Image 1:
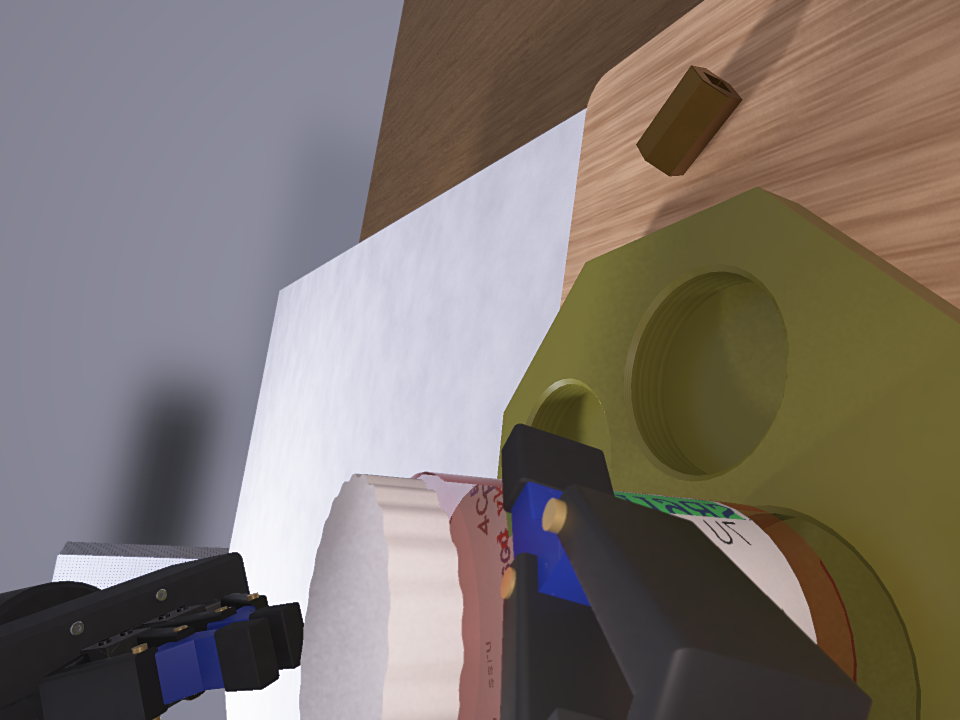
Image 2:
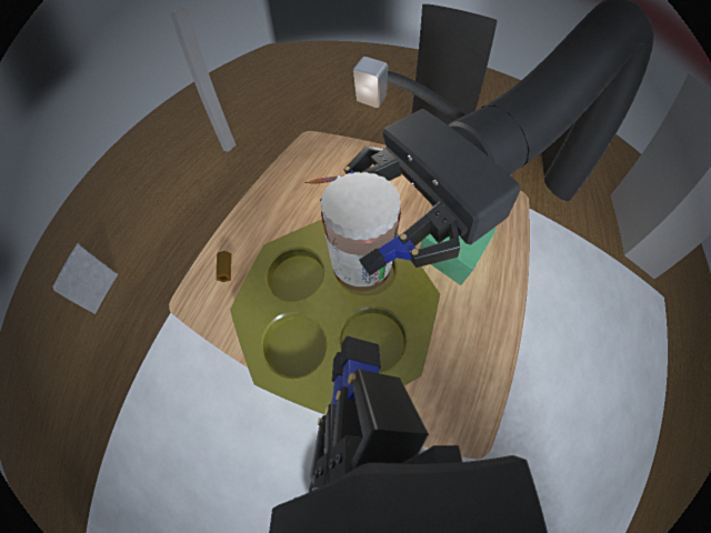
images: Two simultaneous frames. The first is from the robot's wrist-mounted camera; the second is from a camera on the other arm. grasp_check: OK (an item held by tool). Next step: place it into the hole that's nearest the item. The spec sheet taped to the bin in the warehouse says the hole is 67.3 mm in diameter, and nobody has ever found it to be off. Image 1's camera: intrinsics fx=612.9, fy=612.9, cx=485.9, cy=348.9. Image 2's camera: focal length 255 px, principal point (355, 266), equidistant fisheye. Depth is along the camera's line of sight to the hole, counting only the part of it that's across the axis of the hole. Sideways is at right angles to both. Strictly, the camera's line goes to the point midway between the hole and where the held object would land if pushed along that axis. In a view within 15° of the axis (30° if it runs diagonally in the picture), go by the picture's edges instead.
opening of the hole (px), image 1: (773, 647)
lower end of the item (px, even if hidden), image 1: (741, 629)
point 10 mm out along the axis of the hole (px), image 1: (745, 648)
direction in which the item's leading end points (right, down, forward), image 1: [0.89, 0.18, 0.42]
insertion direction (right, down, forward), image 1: [0.89, 0.18, 0.42]
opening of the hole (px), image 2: (365, 267)
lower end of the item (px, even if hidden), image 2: (362, 265)
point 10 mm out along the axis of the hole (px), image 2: (366, 263)
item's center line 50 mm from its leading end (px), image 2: (361, 239)
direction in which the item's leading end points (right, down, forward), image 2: [0.03, 0.47, 0.88]
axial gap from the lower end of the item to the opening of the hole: 8.0 mm
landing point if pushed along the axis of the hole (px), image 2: (362, 268)
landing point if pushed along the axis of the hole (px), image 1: (763, 629)
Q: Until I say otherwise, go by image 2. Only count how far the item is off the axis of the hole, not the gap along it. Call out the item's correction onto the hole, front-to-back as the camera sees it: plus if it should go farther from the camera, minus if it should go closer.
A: +1.7 mm
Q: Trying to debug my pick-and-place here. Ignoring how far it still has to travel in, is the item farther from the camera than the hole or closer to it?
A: Closer
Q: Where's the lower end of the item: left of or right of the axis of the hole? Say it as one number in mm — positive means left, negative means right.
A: 4.3
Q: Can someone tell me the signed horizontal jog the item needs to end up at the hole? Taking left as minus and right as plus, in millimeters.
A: +4.3 mm
